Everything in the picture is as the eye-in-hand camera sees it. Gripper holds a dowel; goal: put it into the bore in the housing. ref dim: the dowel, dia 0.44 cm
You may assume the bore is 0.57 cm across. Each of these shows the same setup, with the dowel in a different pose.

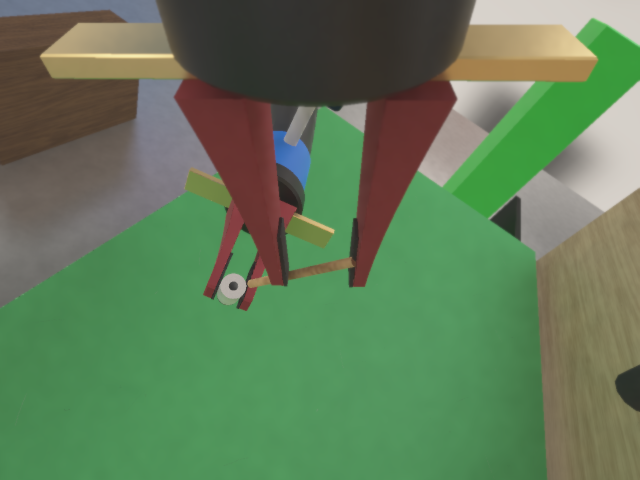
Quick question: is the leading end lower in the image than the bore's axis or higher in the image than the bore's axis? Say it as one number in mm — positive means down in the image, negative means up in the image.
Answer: 3.4
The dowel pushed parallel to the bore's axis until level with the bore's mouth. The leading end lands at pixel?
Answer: x=243, y=292

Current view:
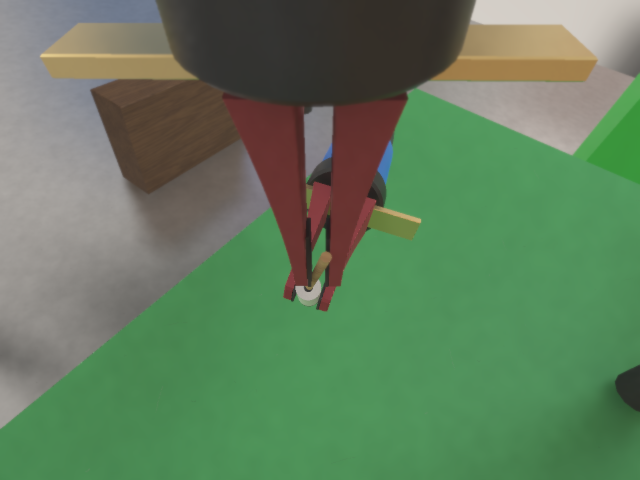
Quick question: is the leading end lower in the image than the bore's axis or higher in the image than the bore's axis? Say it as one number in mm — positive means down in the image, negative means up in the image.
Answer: 1.0
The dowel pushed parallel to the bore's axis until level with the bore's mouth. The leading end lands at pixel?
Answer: x=309, y=289

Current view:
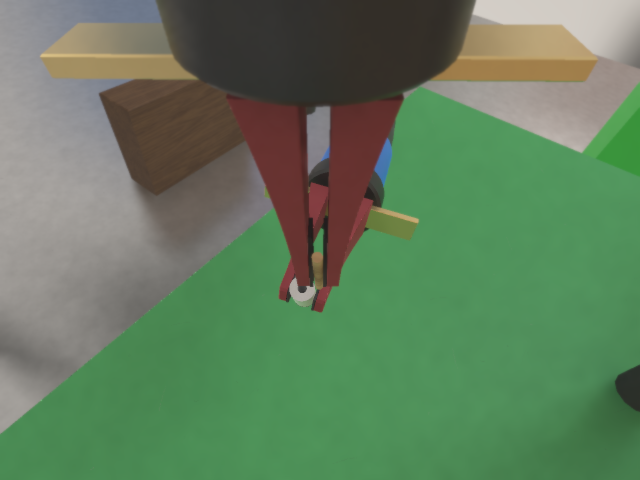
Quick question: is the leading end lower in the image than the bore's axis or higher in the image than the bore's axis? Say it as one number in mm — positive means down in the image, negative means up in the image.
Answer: 0.4
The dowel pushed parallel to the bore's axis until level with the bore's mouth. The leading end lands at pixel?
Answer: x=319, y=289

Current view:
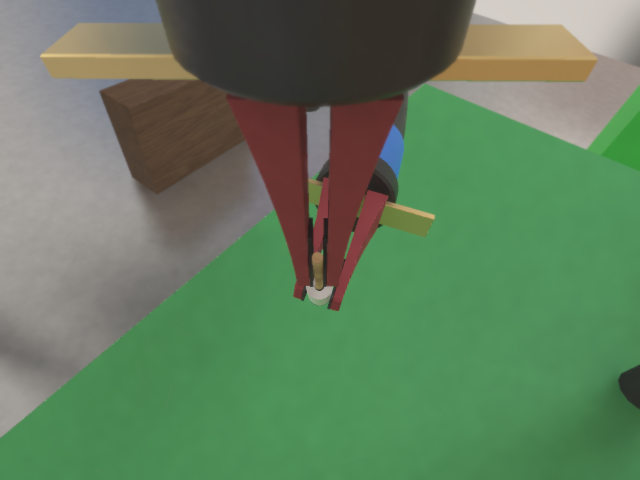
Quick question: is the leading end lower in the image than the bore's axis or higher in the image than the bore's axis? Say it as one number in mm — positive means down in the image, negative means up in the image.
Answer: 0.3
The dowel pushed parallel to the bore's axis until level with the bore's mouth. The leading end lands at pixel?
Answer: x=319, y=286

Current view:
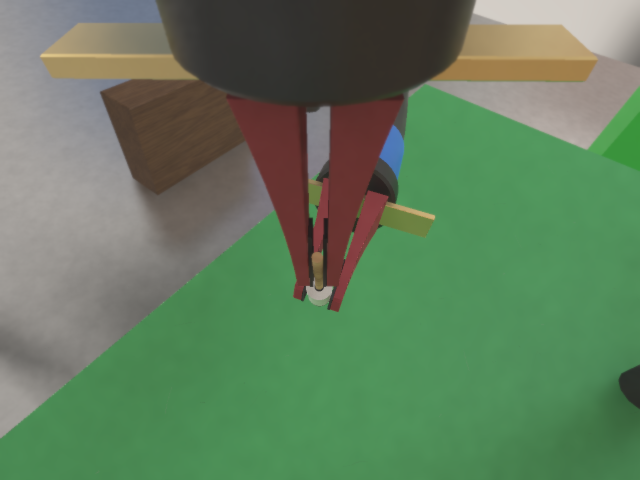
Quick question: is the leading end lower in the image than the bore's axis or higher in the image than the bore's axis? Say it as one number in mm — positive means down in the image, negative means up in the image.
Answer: 0.0
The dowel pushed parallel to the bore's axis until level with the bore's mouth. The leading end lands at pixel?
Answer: x=319, y=286

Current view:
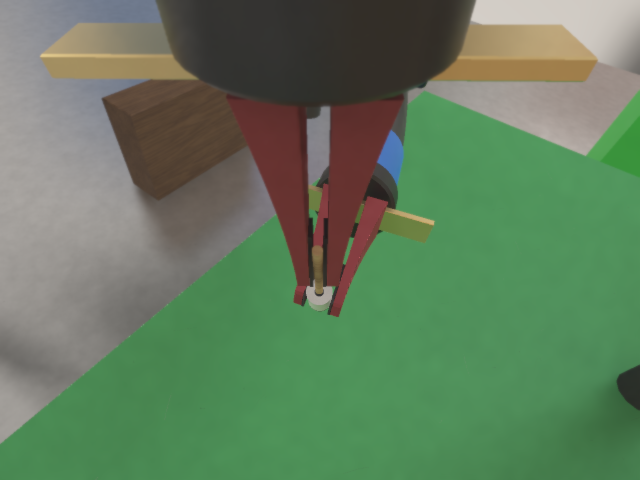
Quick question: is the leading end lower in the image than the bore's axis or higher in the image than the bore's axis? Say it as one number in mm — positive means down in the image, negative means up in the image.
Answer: 0.0
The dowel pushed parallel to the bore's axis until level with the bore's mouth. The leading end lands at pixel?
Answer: x=319, y=291

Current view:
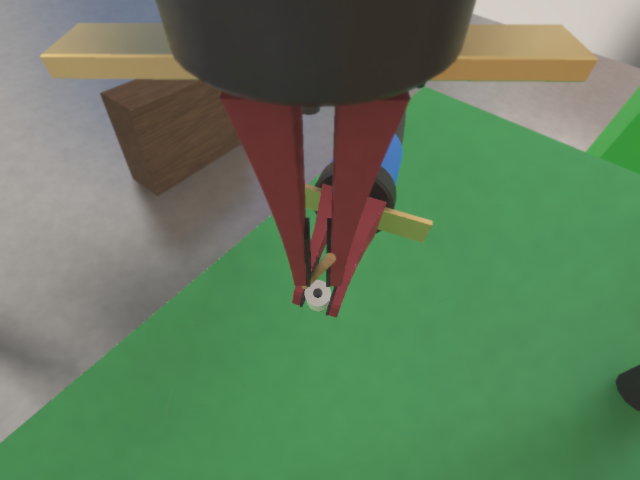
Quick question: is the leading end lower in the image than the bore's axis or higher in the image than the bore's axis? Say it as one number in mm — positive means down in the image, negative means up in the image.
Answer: -3.4
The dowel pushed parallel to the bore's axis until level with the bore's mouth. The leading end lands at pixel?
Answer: x=305, y=287

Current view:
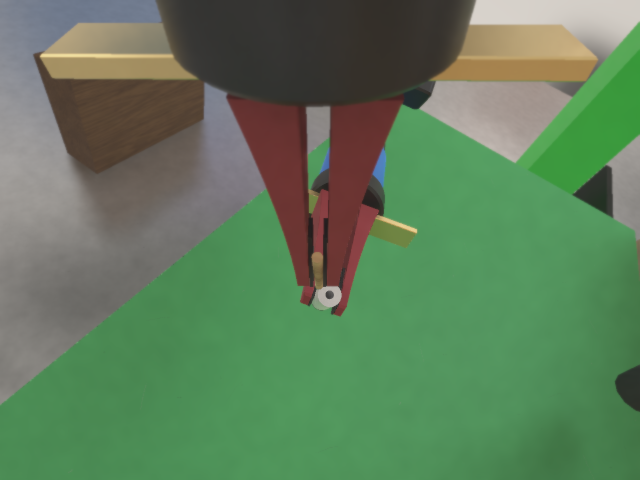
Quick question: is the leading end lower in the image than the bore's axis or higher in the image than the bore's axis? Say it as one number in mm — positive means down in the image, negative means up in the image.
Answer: -2.1
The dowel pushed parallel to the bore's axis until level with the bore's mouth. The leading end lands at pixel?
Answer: x=312, y=291
